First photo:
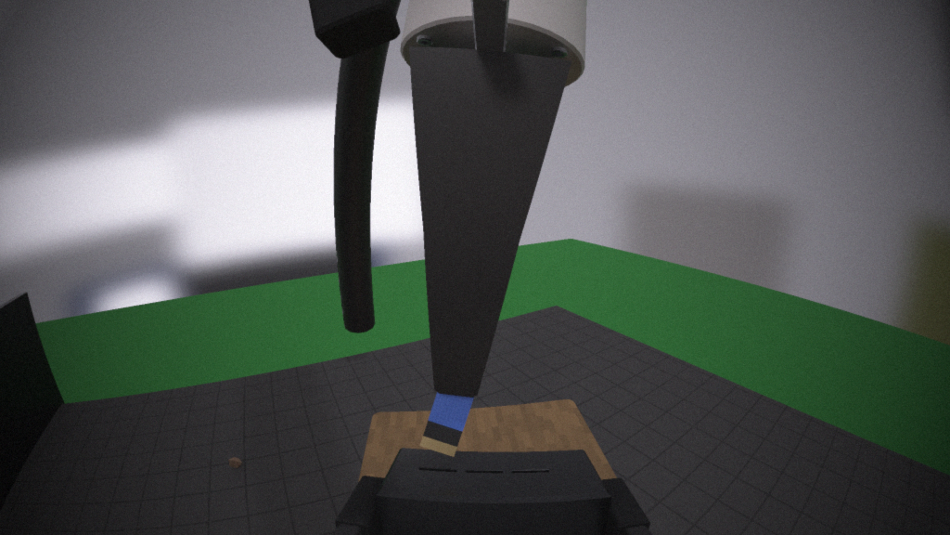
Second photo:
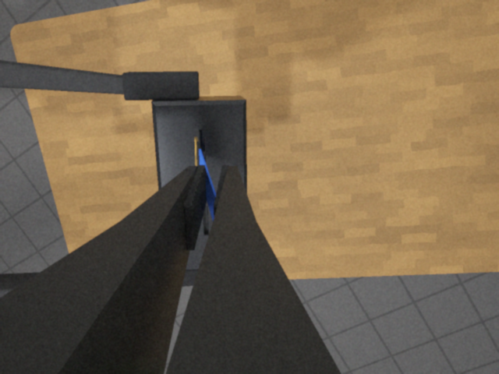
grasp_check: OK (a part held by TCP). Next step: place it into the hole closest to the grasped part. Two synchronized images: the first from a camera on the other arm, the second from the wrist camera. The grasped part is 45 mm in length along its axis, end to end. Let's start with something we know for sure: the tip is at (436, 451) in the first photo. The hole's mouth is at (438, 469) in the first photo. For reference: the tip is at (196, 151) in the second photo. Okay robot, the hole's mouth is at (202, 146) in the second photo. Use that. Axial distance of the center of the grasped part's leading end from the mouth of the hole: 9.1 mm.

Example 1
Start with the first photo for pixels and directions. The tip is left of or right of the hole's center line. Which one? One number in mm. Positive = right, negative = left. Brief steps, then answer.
Tip at (436, 451), hole at (438, 469)
Gap along the axis ≈ 9.1 mm
Pushed straight in, it lands at (437, 473)
Its miss has a component of 1.0 px left
Scale that way ≈ 2.78 px/mm
Offset = 1.0 / 2.78 = 0.4 mm
Final answer: -0.4
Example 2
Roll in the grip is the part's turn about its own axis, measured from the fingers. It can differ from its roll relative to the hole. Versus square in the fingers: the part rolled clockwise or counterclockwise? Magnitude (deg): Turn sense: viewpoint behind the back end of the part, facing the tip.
3° clockwise
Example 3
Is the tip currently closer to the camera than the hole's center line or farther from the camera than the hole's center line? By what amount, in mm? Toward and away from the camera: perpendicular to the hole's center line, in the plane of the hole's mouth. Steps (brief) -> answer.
Tip at (436, 451), hole at (438, 469)
Gap along the axis ≈ 9.1 mm
Pushed straight in, it lands at (437, 473)
Its miss has a component of 3.5 px closer to the camera
Scale that way ≈ 1.27 px/mm
Offset = 3.5 / 1.27 = 2.8 mm
Final answer: 2.8 mm closer
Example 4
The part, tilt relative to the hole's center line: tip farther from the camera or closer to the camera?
closer
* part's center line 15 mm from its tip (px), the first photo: (449, 412)
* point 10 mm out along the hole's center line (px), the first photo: (437, 445)
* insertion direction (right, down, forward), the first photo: [-0.01, 1.00, -0.04]
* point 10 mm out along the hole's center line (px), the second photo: (203, 151)
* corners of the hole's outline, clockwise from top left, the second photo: (199, 129), (204, 129), (205, 161), (201, 161)
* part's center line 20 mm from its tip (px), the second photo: (204, 178)
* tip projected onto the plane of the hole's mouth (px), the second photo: (195, 146)
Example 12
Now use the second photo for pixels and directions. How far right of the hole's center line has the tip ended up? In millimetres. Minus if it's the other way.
-2.8
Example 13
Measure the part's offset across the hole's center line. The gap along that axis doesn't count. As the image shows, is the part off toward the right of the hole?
No
